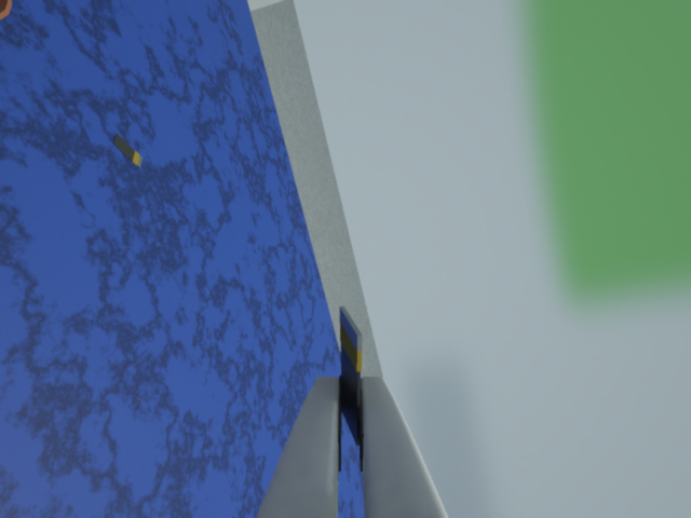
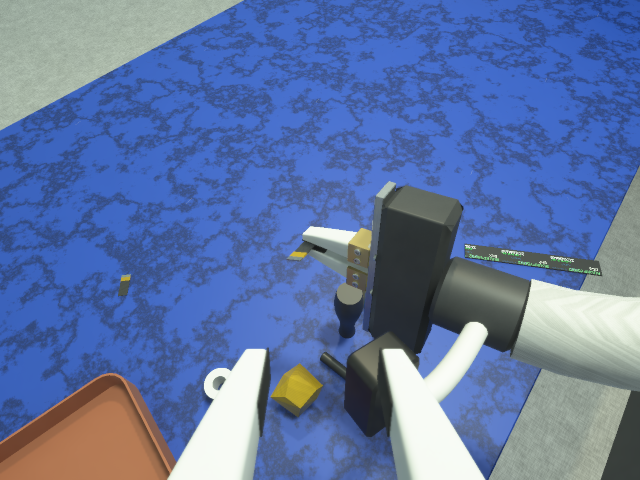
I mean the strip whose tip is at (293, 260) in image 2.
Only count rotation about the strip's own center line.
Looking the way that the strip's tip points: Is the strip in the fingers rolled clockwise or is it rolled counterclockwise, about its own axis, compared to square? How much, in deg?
18° clockwise

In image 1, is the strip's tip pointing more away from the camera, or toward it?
toward

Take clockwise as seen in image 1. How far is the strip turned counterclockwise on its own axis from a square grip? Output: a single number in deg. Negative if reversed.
18
